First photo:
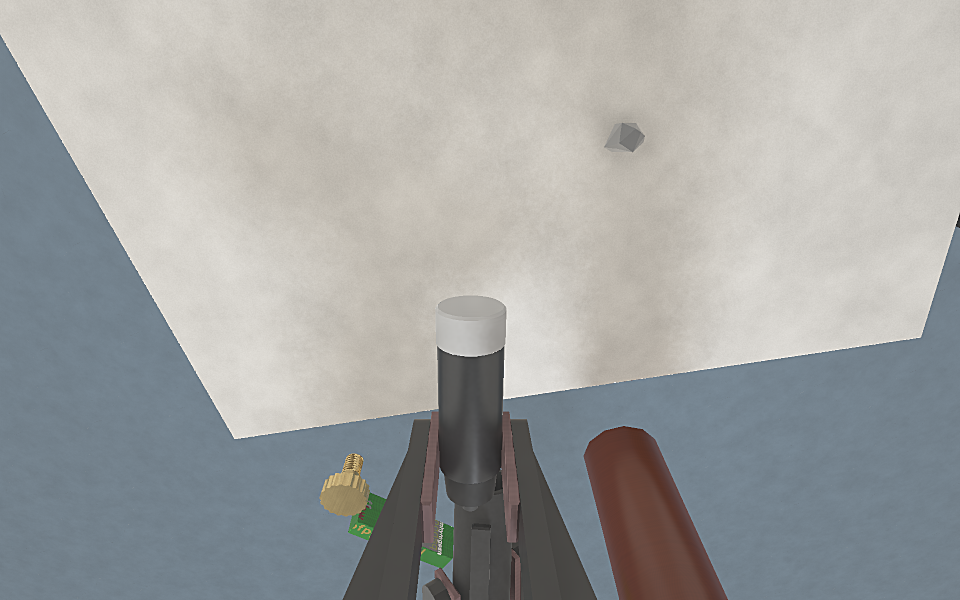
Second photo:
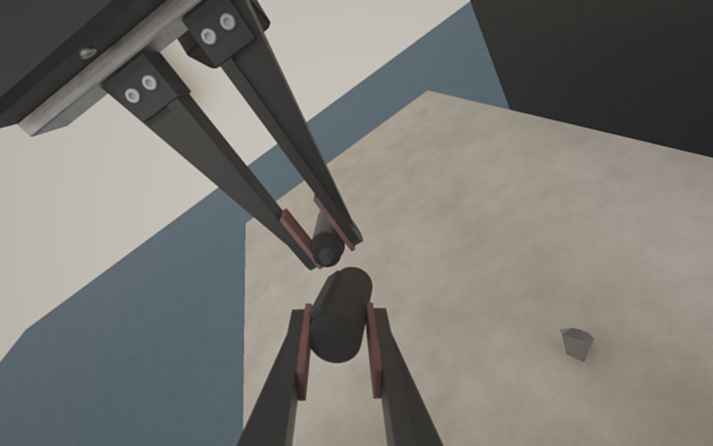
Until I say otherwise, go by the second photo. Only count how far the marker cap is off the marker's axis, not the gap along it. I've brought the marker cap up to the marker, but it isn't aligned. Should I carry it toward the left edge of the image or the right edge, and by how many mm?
The left edge, 11.7 mm

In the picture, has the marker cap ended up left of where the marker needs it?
No

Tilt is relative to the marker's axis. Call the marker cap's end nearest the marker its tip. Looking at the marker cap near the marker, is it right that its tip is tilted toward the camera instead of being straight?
No

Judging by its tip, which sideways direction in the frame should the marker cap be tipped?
Left

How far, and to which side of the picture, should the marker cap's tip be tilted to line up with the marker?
8° to the left

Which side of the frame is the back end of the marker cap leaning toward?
Left

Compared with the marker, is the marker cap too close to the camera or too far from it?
Too far

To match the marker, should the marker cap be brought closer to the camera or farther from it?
Closer

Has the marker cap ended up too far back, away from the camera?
Yes
